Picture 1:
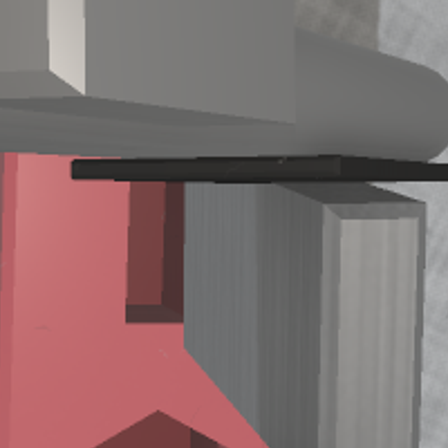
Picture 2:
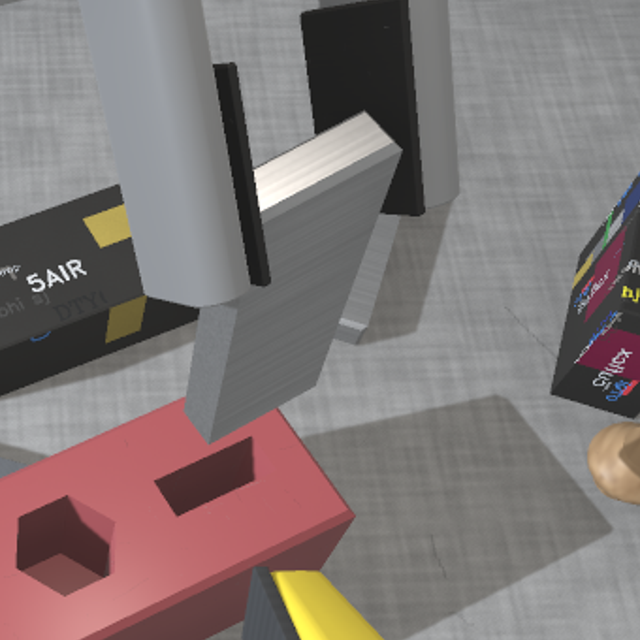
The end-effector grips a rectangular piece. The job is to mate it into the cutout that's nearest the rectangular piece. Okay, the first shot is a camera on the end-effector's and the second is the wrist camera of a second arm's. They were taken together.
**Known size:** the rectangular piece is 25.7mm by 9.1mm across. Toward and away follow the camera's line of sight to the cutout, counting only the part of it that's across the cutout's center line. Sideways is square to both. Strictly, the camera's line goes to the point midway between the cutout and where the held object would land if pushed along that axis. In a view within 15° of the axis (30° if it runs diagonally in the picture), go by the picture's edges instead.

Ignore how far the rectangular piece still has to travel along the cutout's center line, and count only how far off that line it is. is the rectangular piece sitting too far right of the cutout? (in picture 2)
yes
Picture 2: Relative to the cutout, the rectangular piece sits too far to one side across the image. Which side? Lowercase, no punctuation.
right
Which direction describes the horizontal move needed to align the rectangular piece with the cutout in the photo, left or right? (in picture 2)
Left
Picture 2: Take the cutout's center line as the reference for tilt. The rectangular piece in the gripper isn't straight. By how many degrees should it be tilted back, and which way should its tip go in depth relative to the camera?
4°, tip toward the camera
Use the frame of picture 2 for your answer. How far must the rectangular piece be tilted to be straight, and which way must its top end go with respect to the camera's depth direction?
4 degrees, top end away from the camera
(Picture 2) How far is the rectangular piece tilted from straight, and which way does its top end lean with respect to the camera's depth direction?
4 degrees, top end toward the camera
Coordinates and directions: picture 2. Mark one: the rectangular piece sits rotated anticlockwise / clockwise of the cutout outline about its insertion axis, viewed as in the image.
anticlockwise
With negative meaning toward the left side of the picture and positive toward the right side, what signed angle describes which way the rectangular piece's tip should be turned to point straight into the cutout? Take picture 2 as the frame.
-3°
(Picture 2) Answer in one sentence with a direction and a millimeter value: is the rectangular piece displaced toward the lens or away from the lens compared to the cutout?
It is displaced 1.0 mm toward the lens.
